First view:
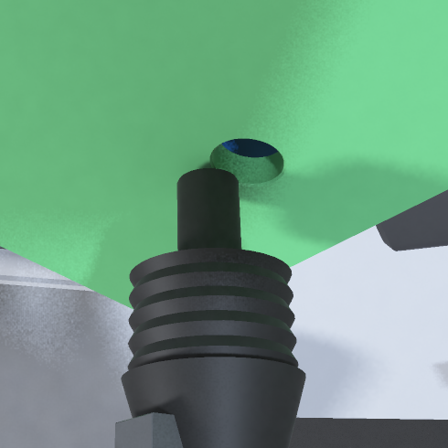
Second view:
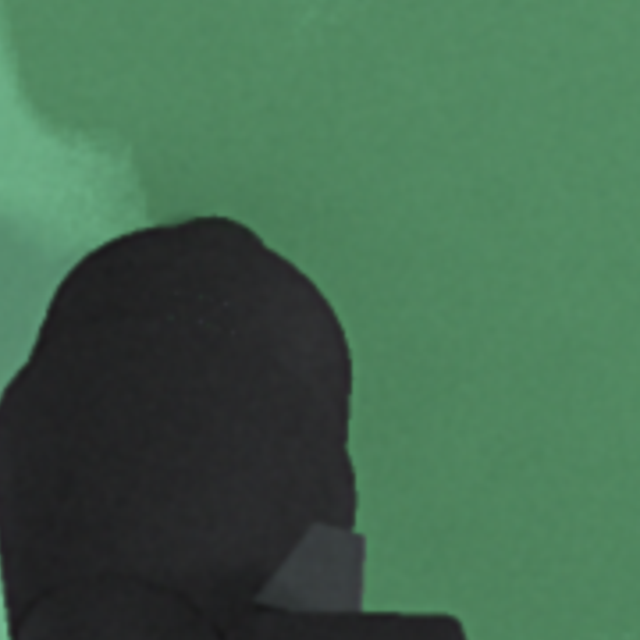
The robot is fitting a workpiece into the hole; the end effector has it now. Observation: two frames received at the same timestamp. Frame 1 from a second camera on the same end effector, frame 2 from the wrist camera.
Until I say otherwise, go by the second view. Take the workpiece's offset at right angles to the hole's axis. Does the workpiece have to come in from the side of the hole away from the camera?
No
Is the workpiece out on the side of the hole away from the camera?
No
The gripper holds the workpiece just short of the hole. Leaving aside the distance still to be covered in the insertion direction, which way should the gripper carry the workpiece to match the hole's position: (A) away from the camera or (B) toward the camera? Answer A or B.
A
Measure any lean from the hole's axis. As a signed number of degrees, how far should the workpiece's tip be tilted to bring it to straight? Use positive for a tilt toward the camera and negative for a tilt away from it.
+7°
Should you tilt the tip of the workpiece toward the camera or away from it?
toward
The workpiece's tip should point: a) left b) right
a
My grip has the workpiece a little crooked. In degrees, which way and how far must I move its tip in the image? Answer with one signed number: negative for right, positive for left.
12°
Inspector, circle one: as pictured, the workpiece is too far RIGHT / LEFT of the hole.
Right
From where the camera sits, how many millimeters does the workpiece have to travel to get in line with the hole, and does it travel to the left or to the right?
3 mm, to the left
